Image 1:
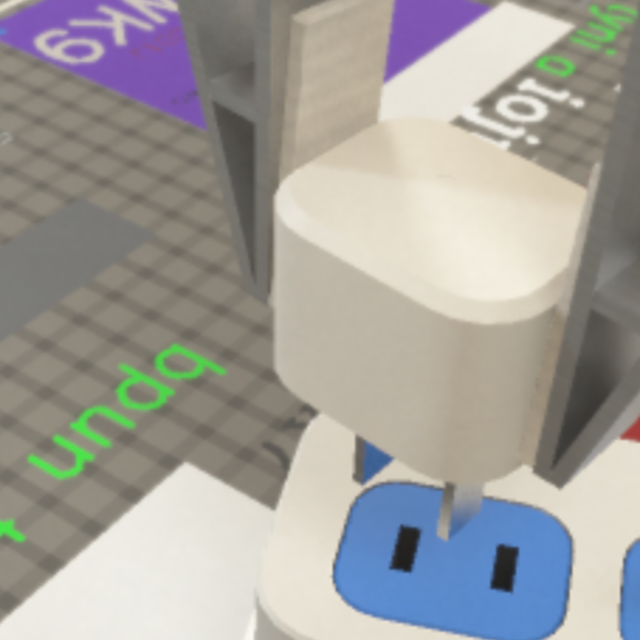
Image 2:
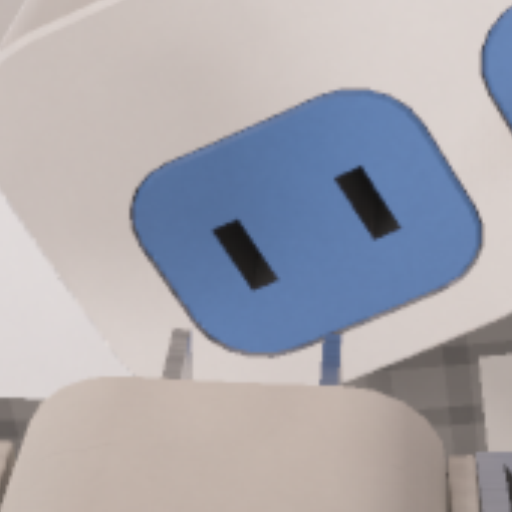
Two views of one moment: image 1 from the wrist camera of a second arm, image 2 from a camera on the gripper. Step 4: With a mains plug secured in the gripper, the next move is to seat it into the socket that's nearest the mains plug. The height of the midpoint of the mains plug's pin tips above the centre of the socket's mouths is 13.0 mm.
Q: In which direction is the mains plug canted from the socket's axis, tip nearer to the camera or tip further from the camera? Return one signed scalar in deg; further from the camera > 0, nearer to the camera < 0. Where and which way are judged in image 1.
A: 1
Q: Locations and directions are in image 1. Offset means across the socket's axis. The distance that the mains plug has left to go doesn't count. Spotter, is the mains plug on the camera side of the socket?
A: Yes
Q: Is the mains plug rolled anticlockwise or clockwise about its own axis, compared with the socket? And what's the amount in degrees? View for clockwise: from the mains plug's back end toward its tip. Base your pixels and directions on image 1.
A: Clockwise, 28 degrees
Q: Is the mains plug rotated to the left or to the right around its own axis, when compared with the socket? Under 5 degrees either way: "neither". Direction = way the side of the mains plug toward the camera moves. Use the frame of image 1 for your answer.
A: Left
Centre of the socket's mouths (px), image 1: (455, 558)
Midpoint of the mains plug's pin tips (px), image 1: (415, 497)
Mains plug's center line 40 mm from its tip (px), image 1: (447, 219)
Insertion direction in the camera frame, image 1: [-0.07, 0.73, 0.68]
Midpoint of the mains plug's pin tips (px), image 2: (258, 358)
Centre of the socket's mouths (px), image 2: (306, 230)
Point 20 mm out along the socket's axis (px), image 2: (291, 352)
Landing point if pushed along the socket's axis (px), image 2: (270, 280)
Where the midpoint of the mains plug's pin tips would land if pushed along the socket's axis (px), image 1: (406, 569)
